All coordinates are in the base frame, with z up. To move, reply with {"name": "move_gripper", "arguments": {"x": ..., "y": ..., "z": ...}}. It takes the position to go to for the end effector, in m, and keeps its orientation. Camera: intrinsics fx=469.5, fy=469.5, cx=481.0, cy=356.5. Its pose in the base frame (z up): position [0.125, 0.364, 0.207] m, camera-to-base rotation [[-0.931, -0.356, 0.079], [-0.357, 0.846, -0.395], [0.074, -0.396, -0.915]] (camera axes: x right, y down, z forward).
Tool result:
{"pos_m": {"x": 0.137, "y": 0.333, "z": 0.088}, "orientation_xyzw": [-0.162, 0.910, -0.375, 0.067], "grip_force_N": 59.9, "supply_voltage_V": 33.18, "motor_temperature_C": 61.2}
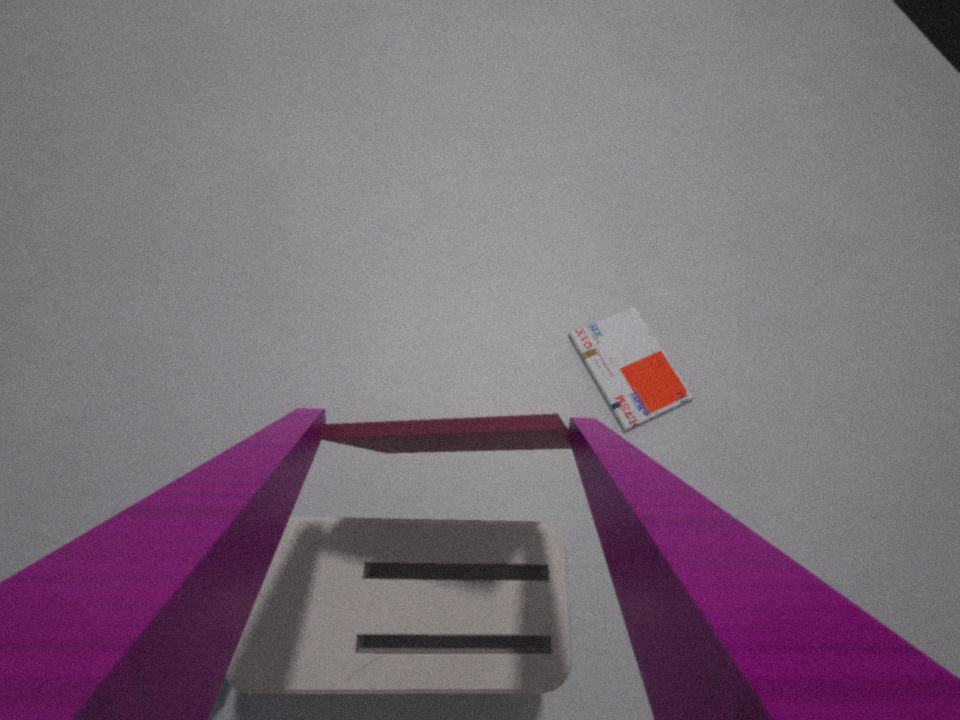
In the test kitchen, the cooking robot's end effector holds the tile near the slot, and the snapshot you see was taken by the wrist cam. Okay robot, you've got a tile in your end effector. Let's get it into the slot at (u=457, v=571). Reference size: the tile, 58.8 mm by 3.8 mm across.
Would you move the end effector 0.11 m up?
{"name": "move_gripper", "arguments": {"x": 0.137, "y": 0.333, "z": 0.198}}
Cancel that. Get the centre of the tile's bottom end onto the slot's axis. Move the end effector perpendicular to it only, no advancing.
{"name": "move_gripper", "arguments": {"x": 0.128, "y": 0.368, "z": 0.088}}
